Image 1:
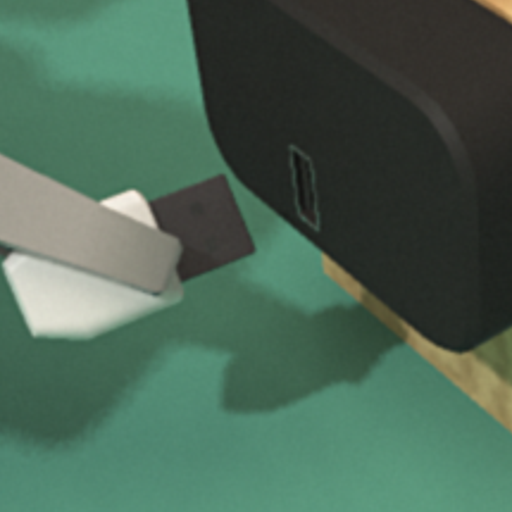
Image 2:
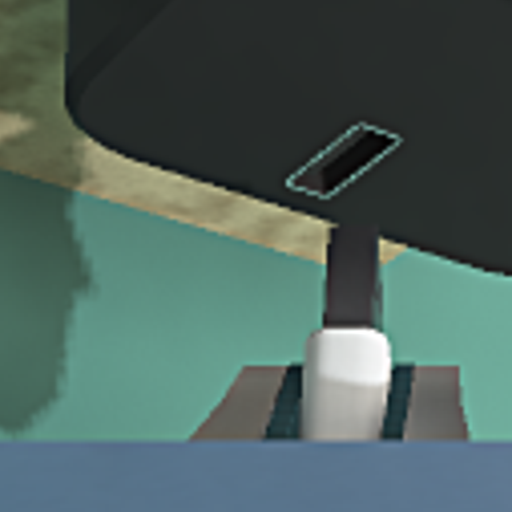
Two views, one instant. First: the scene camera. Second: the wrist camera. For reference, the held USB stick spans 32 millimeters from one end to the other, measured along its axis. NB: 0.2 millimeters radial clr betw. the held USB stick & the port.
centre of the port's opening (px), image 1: x=304, y=188
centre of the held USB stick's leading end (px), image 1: x=237, y=214
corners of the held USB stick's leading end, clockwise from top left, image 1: x=216, y=176, x=224, y=172, x=257, y=252, x=249, y=254
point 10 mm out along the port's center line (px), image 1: x=246, y=216
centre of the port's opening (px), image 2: x=342, y=161
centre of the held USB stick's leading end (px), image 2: x=356, y=257
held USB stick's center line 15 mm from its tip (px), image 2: x=349, y=398
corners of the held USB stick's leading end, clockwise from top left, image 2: x=328, y=223, x=376, y=223, x=383, y=290, x=337, y=290
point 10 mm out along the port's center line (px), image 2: x=348, y=249
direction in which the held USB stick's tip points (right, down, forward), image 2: [0.00, -0.83, 0.56]
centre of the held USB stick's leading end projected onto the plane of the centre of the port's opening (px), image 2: x=349, y=156
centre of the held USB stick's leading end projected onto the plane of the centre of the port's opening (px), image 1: x=304, y=182
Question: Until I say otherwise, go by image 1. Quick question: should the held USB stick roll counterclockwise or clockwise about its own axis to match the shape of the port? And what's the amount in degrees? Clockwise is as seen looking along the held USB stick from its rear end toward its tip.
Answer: clockwise, 40°
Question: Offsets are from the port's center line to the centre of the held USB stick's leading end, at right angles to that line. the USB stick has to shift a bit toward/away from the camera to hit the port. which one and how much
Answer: away, 0.7 mm
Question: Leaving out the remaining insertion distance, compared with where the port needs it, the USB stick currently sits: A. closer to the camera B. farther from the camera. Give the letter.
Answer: A
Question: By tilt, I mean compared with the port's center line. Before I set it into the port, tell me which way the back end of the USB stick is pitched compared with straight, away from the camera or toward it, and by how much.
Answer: Away from the camera by 6°
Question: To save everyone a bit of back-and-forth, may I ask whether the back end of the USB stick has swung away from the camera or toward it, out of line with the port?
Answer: Away
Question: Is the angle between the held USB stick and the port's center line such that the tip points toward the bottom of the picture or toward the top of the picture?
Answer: down
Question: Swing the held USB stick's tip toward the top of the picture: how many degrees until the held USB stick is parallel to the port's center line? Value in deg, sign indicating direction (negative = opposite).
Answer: +4
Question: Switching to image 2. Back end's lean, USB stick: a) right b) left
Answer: b
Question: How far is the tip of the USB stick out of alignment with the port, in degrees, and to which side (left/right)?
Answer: 6 degrees, right
